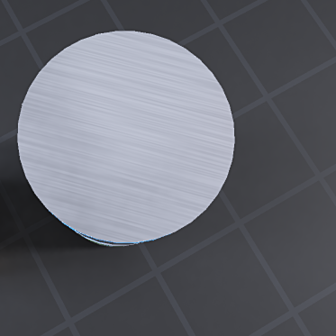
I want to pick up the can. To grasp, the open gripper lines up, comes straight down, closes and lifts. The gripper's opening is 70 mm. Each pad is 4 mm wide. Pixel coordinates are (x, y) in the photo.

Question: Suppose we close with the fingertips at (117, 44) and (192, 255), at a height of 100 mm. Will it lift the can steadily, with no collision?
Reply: Yes.
